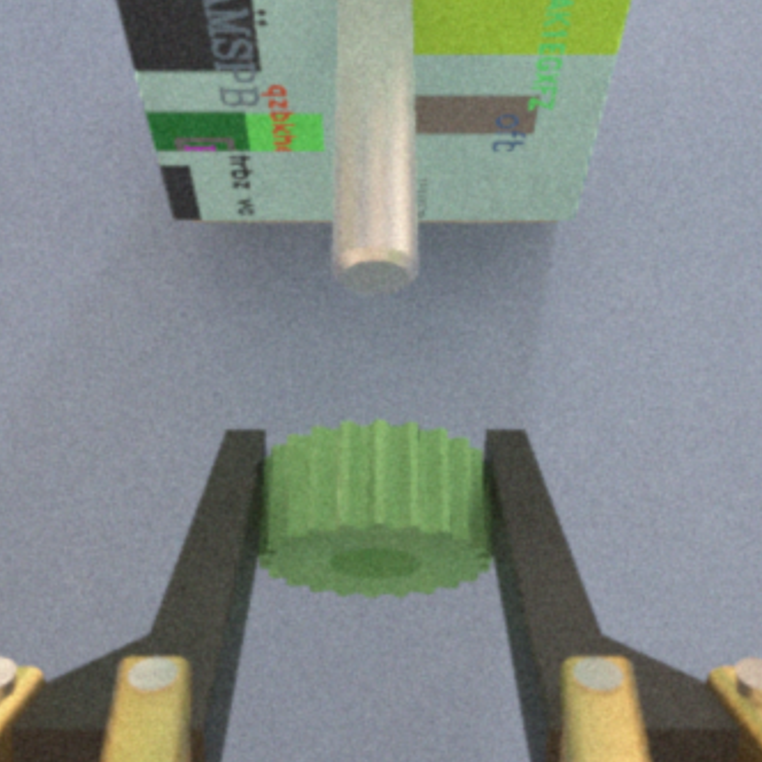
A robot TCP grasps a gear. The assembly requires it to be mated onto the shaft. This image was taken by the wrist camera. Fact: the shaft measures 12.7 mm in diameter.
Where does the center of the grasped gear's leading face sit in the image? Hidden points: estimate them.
[375, 466]
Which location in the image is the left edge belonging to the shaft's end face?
[341, 278]
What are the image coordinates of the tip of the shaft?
[375, 278]
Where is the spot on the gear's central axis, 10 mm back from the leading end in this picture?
[375, 535]
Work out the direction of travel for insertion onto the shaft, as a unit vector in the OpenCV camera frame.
[0.00, -0.82, 0.57]
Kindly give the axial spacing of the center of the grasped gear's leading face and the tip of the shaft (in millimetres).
23.7
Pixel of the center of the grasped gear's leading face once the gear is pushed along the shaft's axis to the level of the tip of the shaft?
[375, 319]
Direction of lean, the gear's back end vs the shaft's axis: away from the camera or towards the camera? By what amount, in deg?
0 degrees
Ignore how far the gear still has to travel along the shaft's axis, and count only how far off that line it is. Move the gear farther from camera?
No
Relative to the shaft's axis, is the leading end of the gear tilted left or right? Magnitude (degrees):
0 degrees
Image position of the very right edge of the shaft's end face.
[409, 278]
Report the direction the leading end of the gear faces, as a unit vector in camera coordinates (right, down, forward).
[0.01, -0.82, 0.57]
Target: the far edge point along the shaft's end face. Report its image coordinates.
[375, 295]
